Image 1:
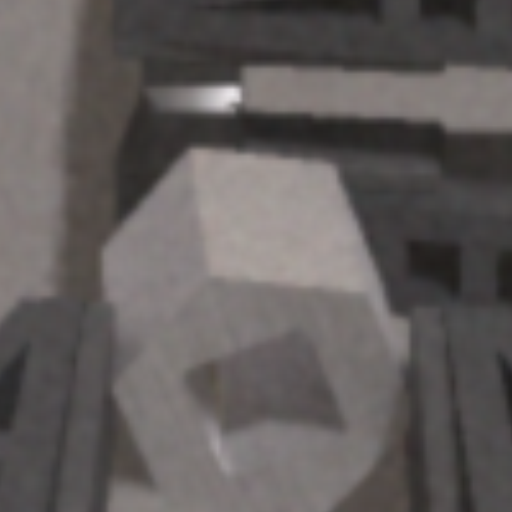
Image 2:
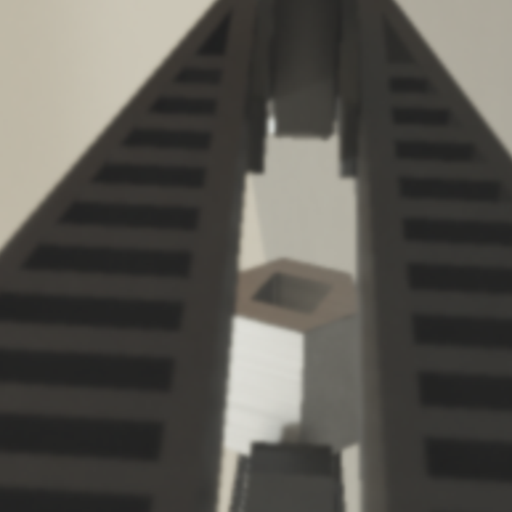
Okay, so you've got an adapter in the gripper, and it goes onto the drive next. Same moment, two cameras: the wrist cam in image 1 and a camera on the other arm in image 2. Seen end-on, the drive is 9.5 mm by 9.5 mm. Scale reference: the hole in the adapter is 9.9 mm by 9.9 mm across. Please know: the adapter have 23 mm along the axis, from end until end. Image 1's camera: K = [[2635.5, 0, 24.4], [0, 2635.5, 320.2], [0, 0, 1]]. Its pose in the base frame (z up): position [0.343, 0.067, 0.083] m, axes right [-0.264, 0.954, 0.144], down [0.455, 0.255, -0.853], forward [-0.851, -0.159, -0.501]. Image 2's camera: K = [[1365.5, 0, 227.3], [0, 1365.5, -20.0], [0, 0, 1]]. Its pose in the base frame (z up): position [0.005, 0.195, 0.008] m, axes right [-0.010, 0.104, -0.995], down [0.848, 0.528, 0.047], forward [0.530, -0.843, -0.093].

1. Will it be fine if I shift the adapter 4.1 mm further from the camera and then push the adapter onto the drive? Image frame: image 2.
No. Tilt the adapter's tail end 4° further from the camera, pivoting on its leading end. Twist it 21° clockwise, as seen from its tail end. Then make that move, and guide it straight on.
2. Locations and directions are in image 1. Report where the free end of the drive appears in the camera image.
(191, 142)
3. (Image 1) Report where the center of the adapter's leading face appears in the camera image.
(240, 264)
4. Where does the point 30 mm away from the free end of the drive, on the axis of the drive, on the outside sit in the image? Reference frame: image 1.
(189, 297)
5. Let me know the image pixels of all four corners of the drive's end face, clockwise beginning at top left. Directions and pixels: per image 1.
(147, 102), (235, 103), (234, 182), (147, 182)
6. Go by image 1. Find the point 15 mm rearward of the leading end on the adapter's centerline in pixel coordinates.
(256, 353)
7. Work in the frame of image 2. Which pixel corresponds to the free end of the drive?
(302, 129)
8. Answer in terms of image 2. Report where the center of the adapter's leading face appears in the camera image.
(292, 292)
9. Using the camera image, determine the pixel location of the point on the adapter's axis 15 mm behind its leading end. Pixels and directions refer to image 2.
(289, 380)
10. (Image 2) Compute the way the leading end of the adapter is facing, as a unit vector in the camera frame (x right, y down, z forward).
[0.02, -0.96, -0.28]
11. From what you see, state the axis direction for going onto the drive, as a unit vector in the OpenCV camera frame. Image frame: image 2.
[0.02, -0.94, -0.34]
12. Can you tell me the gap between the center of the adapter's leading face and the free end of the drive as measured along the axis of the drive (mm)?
25.1
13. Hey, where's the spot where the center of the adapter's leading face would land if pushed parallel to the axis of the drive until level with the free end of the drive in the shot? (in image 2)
(298, 142)
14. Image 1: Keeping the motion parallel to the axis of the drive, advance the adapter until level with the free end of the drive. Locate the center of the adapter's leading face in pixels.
(237, 138)
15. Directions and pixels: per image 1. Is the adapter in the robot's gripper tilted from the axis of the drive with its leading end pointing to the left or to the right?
Left
